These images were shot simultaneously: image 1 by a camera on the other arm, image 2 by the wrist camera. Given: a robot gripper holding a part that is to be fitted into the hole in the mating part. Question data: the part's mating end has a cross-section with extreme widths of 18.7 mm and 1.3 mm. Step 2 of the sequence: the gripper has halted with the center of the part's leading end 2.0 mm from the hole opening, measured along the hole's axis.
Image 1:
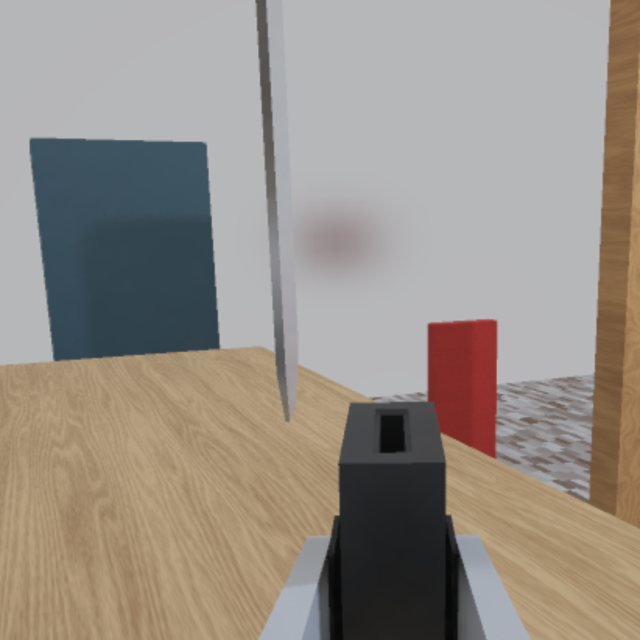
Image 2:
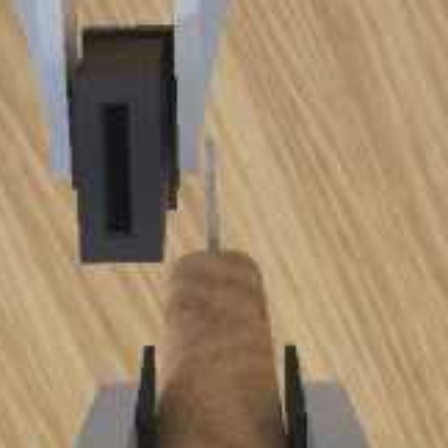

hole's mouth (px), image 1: (392, 428)
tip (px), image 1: (291, 412)
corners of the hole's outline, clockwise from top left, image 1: (380, 410), (403, 409), (405, 450), (378, 451)
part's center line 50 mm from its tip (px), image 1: (272, 42)
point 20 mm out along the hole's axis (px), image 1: (390, 290)
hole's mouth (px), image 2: (118, 170)
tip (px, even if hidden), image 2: (210, 184)
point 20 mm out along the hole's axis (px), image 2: (110, 204)
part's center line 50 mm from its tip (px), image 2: (214, 280)
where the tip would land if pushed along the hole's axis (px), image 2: (210, 180)
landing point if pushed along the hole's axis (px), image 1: (291, 425)
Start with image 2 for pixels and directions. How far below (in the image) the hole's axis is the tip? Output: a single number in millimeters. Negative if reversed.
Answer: 1.5
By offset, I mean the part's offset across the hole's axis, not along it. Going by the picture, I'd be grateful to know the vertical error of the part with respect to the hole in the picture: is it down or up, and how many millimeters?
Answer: Down, 1.5 mm
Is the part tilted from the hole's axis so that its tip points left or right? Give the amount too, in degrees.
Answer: 0°
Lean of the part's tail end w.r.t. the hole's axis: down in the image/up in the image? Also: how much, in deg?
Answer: up, 1°
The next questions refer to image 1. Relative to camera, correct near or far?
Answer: Near
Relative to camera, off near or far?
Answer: Far
